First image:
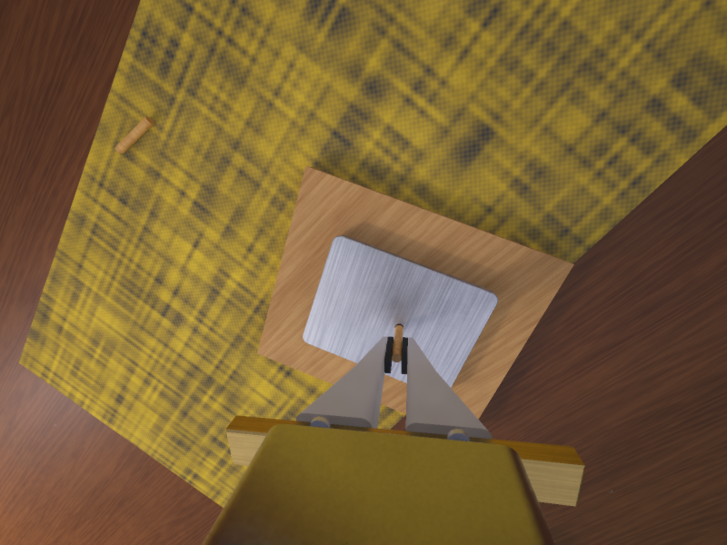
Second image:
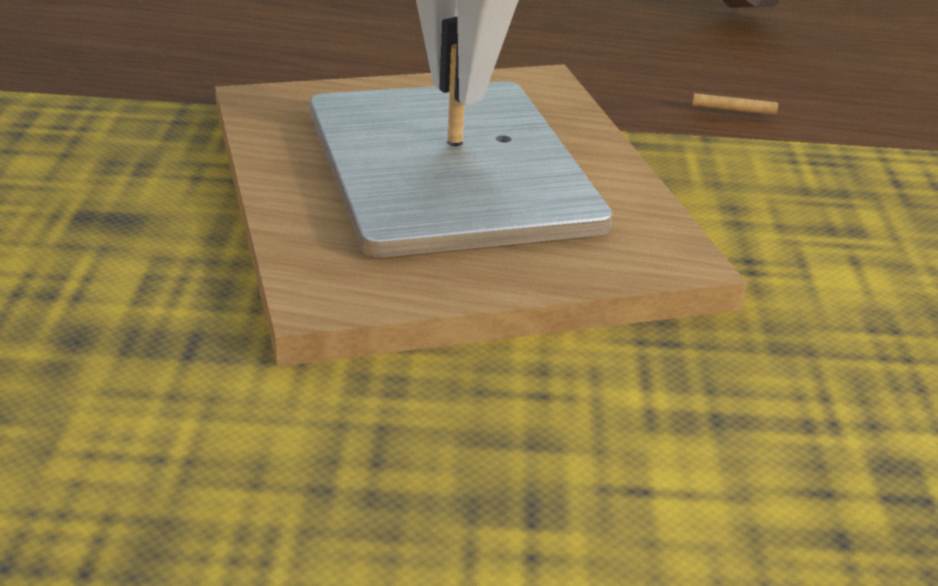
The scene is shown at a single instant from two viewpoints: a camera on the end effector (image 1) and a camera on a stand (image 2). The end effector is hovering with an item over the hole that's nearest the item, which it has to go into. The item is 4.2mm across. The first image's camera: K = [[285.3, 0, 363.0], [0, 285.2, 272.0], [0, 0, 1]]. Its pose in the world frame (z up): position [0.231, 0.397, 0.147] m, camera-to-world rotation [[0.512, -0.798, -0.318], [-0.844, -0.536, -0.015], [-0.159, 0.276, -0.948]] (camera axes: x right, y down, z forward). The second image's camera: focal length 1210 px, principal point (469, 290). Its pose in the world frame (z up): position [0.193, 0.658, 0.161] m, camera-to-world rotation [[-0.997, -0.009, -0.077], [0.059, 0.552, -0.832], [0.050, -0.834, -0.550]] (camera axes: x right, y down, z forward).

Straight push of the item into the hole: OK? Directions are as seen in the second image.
Yes. It's lined up and straight, so slide it straight in.
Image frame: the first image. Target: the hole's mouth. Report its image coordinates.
(399, 327)
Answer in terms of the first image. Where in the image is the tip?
(399, 328)
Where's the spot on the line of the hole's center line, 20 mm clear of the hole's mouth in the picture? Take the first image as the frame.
(397, 348)
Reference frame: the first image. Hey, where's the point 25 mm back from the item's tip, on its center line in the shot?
(396, 356)
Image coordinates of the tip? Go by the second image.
(455, 139)
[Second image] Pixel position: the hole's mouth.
(454, 142)
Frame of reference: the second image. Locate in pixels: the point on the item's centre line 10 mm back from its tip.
(456, 105)
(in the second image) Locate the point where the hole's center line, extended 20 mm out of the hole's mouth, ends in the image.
(458, 73)
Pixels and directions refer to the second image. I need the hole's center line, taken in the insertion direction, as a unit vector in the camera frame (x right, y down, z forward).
[-0.05, 0.83, 0.55]
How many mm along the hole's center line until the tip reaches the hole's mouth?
1.0 mm
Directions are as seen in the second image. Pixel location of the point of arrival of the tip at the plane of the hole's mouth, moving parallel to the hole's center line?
(454, 142)
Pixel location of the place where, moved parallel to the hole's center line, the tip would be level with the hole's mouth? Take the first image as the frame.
(399, 327)
